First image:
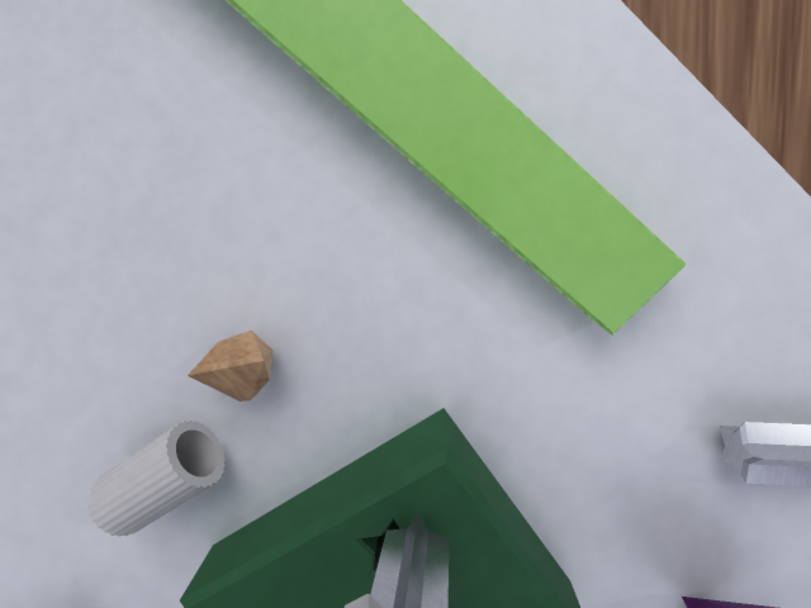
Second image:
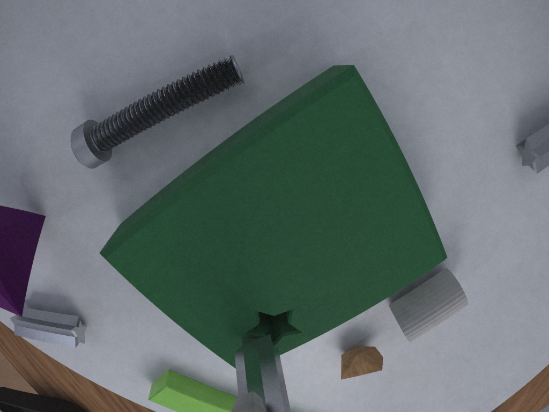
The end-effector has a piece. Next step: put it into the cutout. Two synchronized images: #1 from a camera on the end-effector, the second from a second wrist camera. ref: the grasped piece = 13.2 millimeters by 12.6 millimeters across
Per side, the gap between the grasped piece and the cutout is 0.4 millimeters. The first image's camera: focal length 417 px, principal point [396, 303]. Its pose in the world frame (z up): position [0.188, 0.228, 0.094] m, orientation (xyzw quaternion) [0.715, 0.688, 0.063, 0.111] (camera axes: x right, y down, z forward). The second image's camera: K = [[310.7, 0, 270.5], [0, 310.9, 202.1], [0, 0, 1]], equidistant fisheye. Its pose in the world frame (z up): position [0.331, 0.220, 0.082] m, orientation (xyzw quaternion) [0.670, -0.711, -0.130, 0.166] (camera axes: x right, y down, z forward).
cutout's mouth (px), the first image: [393, 551]
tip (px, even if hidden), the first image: [417, 540]
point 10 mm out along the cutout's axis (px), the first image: [389, 593]
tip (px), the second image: [256, 344]
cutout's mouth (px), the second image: [273, 327]
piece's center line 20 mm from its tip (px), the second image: [264, 404]
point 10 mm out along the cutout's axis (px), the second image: [276, 354]
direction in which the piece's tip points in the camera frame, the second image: [-0.14, -0.51, 0.85]
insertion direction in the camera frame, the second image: [-0.06, -0.41, 0.91]
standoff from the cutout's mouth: 2 mm
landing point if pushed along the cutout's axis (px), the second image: [255, 339]
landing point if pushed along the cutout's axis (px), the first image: [417, 533]
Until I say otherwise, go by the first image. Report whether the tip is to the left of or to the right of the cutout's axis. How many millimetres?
right, 5 mm
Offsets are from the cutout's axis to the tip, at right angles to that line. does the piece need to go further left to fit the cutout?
yes
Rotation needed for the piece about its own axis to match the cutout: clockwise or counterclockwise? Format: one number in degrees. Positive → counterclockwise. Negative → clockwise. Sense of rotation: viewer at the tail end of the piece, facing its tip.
0
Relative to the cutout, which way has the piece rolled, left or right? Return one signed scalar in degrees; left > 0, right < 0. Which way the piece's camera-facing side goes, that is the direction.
0
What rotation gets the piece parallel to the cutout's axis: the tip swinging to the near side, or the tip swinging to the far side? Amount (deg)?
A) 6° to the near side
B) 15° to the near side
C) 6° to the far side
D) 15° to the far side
A
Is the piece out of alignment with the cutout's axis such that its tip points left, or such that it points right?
right
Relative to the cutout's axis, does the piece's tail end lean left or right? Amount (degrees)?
left, 5°
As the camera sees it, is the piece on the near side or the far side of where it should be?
the near side
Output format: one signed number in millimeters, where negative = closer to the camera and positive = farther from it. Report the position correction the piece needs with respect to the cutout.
5
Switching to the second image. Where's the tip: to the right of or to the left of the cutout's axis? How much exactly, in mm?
left, 5 mm
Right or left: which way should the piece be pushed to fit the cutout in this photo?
It should be pushed to the right.
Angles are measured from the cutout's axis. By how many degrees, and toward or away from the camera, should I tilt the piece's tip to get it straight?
7 degrees, away from the camera.
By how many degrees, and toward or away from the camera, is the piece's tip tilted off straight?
7 degrees, toward the camera.
